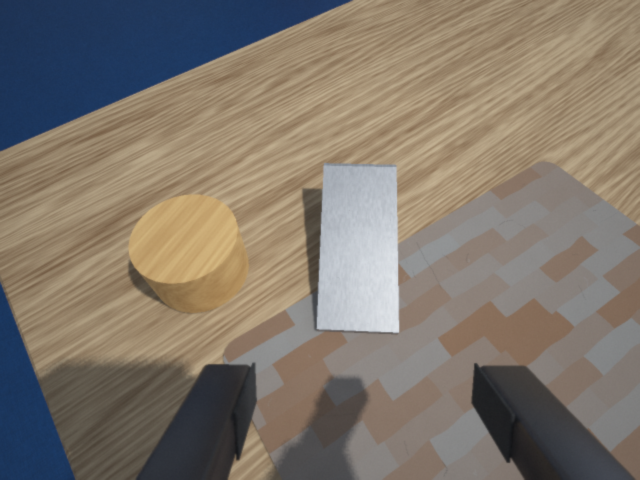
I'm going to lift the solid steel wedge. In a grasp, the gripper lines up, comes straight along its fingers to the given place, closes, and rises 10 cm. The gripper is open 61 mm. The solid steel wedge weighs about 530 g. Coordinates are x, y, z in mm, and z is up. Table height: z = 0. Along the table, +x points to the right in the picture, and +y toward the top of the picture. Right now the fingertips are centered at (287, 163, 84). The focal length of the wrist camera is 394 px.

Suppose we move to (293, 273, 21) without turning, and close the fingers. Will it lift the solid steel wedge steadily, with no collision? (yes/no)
yes

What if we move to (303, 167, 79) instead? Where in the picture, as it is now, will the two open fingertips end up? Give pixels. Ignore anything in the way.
(312, 373) and (517, 374)

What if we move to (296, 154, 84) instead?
(286, 414) and (513, 416)

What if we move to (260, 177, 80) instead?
(178, 339) and (373, 340)
